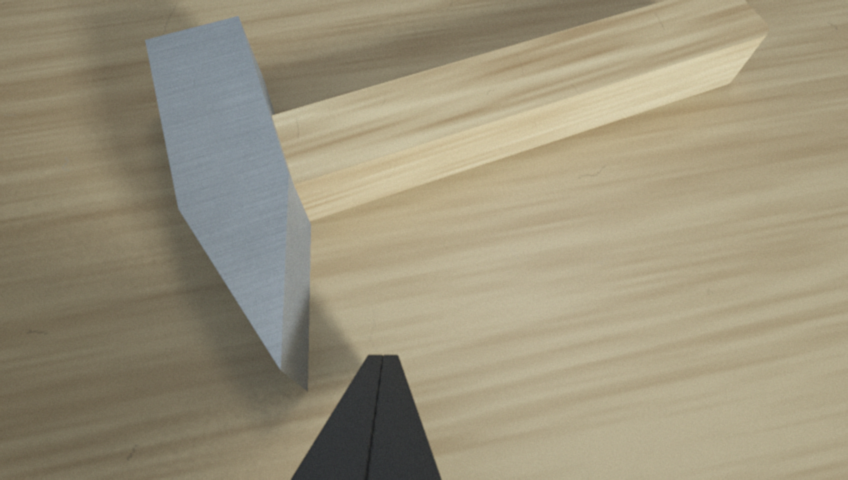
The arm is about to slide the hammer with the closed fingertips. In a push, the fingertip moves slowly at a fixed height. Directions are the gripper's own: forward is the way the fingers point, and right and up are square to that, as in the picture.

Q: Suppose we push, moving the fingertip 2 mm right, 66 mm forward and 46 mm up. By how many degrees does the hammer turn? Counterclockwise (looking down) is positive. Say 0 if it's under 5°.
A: 20
